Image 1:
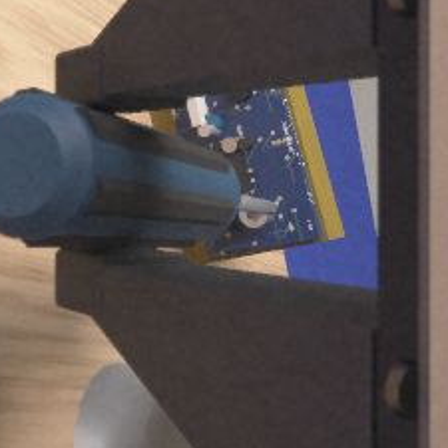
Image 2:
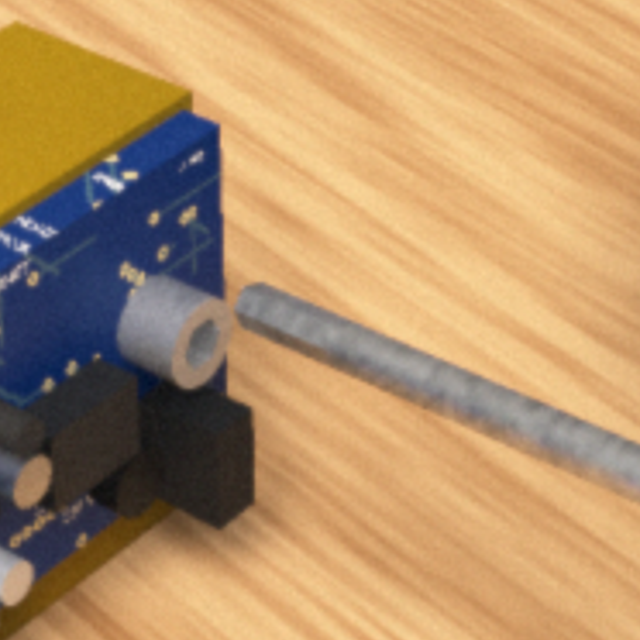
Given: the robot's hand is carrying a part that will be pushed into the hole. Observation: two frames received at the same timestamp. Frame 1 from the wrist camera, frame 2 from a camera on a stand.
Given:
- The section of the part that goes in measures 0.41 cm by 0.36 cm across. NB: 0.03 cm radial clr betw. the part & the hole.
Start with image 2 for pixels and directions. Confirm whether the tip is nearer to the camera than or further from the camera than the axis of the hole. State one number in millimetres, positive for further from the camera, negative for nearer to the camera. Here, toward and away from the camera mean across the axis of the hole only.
-5
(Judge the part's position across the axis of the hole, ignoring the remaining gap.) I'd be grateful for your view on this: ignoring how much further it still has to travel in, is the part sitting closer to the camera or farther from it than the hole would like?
closer
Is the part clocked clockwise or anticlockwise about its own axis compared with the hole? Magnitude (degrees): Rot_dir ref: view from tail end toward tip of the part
Hard to tell from this view: somewhere between 26.0° clockwise and 5.0° anticlockwise. I'd look again from closer, or from another side.
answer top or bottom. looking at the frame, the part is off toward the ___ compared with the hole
top
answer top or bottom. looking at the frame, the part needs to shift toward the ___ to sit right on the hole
bottom
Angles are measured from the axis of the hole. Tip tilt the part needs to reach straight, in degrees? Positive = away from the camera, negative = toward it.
-5.0°
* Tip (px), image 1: (270, 208)
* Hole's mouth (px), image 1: (253, 213)
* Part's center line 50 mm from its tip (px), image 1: (217, 199)
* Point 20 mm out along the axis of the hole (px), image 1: (230, 216)
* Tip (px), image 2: (248, 303)
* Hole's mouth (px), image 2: (202, 343)
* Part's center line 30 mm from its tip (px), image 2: (544, 432)
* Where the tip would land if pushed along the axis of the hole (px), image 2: (198, 281)
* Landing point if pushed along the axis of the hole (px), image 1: (276, 207)
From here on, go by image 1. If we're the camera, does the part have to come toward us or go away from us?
away from us
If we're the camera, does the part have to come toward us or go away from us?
away from us
